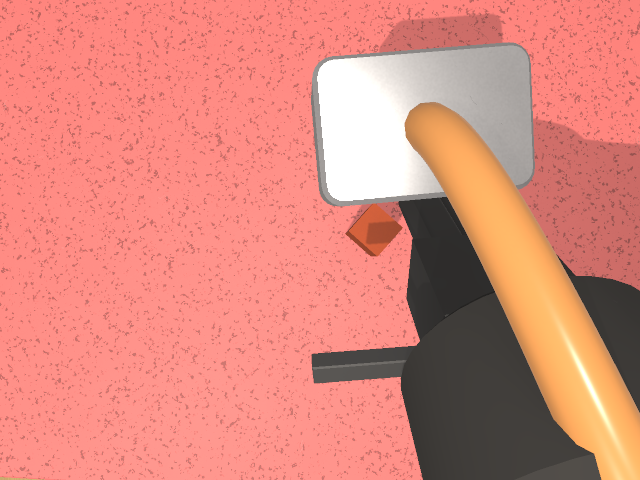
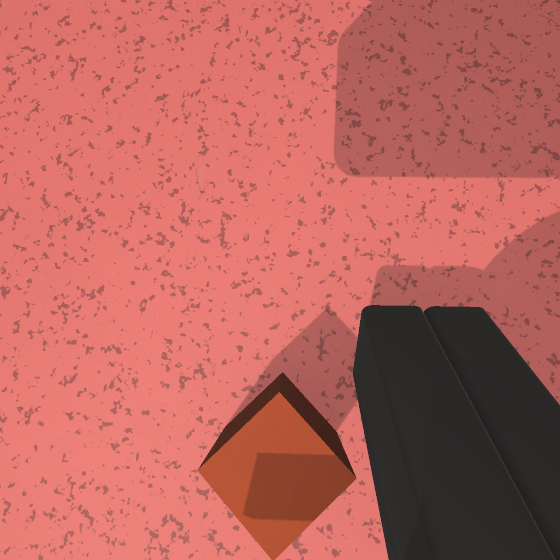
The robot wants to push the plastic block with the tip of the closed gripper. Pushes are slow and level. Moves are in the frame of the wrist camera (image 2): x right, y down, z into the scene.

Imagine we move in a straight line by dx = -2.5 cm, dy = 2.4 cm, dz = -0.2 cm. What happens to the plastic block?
It slides, and turns clockwise by about 45° (seen from above).

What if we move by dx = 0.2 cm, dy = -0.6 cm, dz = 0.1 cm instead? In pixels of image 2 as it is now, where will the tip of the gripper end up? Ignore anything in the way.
[422, 316]

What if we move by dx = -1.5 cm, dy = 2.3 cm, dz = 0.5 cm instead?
[346, 434]

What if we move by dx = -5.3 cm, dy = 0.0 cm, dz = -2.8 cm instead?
[134, 376]

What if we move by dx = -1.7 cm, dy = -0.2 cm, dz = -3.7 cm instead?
[388, 381]
